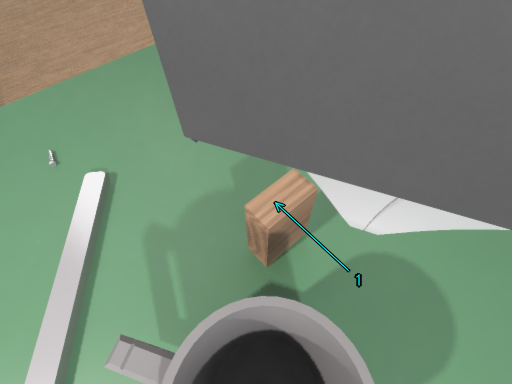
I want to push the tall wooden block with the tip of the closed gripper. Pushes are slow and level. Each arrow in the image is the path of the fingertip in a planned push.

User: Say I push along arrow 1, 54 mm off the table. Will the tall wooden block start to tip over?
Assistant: Yes.

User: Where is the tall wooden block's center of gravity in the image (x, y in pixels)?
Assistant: (279, 221)
